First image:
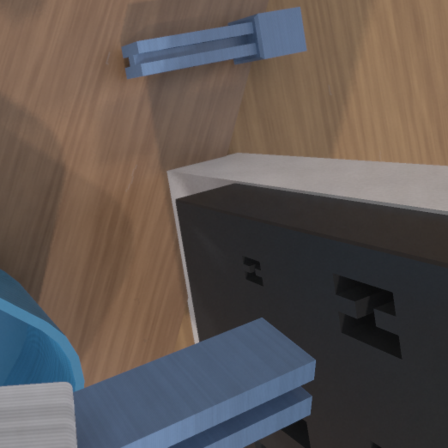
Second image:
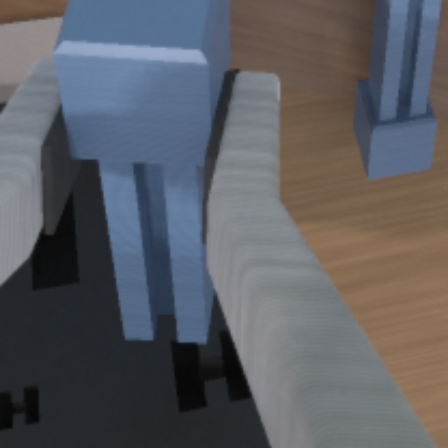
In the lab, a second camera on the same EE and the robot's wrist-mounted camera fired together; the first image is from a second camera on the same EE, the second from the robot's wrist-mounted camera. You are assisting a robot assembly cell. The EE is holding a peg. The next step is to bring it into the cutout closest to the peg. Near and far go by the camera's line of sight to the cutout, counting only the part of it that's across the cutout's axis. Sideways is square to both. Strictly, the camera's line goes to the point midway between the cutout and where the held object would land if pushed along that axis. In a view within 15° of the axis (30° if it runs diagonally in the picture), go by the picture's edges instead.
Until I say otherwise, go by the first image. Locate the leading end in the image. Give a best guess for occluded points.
(285, 364)
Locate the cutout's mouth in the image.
(365, 313)
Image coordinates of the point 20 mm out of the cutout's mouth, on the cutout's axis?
(278, 348)
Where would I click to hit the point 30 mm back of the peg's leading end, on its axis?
(141, 427)
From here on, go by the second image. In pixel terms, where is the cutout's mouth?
(213, 368)
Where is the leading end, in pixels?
(172, 303)
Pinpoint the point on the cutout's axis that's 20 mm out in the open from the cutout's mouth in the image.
(210, 302)
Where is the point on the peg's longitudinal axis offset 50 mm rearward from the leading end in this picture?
(153, 102)
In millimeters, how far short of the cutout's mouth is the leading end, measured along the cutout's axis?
16.7 mm
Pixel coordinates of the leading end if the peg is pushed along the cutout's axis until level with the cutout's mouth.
(176, 357)
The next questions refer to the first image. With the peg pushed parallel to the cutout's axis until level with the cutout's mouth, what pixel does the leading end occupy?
(355, 335)
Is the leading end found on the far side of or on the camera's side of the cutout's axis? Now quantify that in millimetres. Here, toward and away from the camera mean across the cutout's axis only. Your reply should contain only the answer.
far side, 5.6 mm
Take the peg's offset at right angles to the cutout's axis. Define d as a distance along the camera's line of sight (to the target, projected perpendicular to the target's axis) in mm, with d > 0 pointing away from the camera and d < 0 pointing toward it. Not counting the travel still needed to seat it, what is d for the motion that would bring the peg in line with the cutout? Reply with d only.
-5.6
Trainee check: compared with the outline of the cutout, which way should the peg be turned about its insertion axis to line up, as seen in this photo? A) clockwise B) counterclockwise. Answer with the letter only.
B
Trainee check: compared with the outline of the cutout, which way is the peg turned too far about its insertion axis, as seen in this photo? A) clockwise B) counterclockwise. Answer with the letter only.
A
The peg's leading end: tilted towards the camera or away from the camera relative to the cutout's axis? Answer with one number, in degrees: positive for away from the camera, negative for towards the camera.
+1
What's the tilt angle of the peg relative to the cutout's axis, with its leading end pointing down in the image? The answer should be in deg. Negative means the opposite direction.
-1
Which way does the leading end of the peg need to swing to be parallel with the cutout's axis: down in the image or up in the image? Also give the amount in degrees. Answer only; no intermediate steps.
down, 1 degree
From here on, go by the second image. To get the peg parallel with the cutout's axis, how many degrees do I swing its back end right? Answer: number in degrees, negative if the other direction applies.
0
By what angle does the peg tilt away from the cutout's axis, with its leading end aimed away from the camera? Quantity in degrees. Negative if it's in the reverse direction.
+1
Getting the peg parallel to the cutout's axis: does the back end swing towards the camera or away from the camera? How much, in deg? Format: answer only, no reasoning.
away, 1 degree
